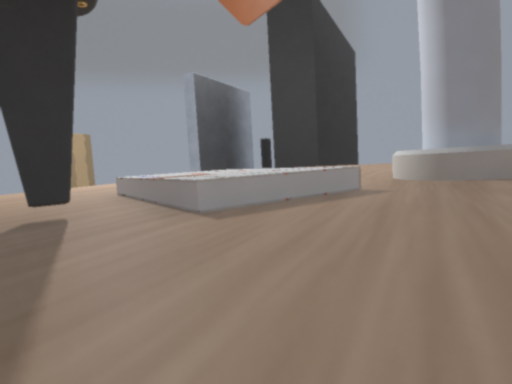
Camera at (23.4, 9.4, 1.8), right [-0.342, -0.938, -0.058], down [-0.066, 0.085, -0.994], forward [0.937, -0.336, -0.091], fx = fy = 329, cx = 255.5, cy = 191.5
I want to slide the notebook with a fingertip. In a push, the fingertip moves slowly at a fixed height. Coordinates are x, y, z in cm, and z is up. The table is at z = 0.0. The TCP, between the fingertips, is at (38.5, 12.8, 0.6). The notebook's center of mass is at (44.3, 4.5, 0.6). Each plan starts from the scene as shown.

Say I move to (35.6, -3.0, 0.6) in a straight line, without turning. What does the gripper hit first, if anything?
The notebook

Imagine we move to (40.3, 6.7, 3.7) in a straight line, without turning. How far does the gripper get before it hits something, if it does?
All the way

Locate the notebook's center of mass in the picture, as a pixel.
(218, 182)

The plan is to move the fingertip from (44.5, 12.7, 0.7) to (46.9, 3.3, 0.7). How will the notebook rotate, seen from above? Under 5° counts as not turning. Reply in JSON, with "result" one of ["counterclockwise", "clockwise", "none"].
{"result": "clockwise"}

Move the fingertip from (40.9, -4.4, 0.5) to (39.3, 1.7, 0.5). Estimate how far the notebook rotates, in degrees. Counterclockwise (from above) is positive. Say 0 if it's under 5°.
-20

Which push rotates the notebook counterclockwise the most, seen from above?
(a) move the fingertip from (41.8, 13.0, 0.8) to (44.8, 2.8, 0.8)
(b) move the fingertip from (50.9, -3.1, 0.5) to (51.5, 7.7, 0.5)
(b)

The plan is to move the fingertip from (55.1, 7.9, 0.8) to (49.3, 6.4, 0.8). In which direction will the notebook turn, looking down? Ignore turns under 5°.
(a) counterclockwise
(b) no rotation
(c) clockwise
b

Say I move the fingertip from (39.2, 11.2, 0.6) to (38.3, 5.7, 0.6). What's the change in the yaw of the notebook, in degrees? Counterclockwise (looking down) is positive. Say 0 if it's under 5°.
17

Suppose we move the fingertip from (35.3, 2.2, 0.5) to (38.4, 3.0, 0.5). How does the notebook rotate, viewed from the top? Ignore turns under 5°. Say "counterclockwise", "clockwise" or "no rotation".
no rotation

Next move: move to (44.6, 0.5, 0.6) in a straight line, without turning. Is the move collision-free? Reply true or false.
false

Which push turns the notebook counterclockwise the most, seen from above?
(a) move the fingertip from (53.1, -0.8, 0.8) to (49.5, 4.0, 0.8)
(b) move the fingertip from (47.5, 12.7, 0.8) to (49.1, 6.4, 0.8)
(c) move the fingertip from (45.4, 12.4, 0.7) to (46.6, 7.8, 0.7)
(a)

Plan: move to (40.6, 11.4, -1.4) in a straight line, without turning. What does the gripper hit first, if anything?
The table

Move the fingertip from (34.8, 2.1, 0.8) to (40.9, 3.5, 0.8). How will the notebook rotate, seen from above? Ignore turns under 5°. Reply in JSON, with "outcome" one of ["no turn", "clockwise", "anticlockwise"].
{"outcome": "no turn"}

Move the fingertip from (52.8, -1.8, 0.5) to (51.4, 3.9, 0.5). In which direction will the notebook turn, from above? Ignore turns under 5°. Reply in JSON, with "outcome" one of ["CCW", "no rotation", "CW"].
{"outcome": "CCW"}

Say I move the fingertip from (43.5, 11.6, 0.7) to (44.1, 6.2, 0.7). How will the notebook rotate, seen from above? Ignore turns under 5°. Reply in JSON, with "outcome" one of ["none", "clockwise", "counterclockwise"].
{"outcome": "none"}

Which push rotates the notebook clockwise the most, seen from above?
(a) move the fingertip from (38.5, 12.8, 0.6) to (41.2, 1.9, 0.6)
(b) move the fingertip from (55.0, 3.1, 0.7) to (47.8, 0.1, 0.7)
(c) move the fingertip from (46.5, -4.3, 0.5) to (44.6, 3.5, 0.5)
(b)

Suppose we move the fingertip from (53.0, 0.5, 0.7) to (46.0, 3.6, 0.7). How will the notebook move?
It slides, and turns counterclockwise by about 15° (seen from above).
